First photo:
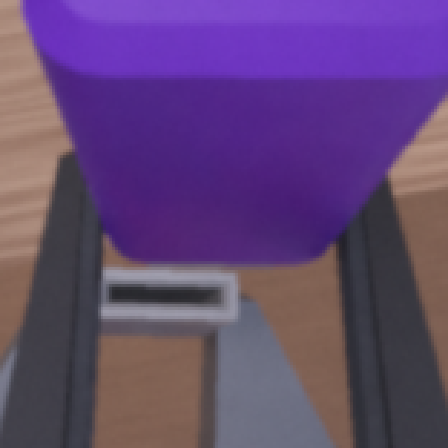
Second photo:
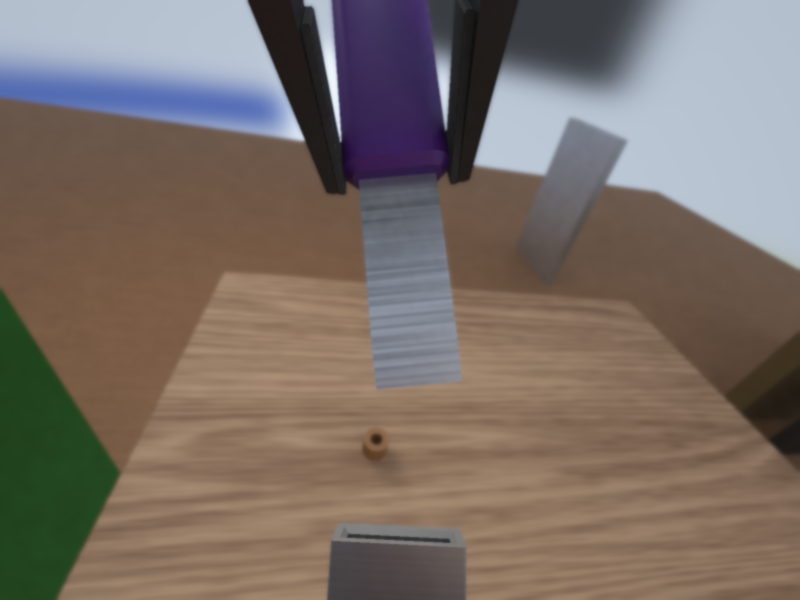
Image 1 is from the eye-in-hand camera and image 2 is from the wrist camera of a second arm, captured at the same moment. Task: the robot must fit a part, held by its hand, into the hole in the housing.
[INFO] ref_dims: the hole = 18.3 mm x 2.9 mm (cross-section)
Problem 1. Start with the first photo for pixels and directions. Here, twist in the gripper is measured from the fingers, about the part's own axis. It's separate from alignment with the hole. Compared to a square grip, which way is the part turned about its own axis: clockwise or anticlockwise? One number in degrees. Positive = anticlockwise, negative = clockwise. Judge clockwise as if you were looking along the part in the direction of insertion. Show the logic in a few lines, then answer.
Across its tip, its midline runs from x=149, y=265 to x=271, y=266
Square in the fingers, that would run from x=149, y=265 to x=271, y=266
So it's rolled about 0°
So: 0
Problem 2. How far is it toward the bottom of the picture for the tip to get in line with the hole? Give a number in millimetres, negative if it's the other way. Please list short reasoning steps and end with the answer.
Tip at x=210, y=265, hole at x=166, y=294
Gap along the axis ≈ 25.7 mm
Pushed straight in, it lands at x=184, y=288
Its miss has a component of 6.6 px toward the top of the picture
Scale that way ≈ 6.51 px/mm
Offset = 6.6 / 6.51 = 1.0 mm
So: 1.0
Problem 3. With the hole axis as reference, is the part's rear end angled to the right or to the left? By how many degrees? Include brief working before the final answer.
Tip at x=210, y=265
50 mm back along its center line: x=221, y=198
If it were straight, that would be at x=290, y=195
The difference has a component of 68.1 px to the left
At about 9.99 px/mm, that's 68.1 / 9.99 = 6.8 mm
Its rear end leans asin(6.8 / 50) = 8° that way, so its tip points to the right
So: 8° left
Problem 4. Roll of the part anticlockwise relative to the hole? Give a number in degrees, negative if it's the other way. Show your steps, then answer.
Across its tip, its midline runs from x=149, y=265 to x=271, y=266
Matched to the hole, that would run from x=149, y=264 to x=271, y=266
So it's rolled about 0°
So: 0
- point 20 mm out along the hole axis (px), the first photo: x=183, y=278
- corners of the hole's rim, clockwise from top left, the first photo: x=108, y=283, x=223, y=286, x=223, y=305, x=107, y=302
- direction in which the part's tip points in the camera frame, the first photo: [0.01, 0.33, 0.94]
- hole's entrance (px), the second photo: x=398, y=534
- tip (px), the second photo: x=419, y=385
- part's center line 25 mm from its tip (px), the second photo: x=406, y=263
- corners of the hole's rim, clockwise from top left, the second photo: x=348, y=528, x=449, y=533, x=451, y=540, x=345, y=535
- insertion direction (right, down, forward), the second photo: [-0.04, 0.98, -0.21]
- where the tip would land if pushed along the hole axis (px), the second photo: x=415, y=532
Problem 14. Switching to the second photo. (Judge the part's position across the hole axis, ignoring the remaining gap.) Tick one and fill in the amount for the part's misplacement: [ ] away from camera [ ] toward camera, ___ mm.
Away from camera, 1.1 mm
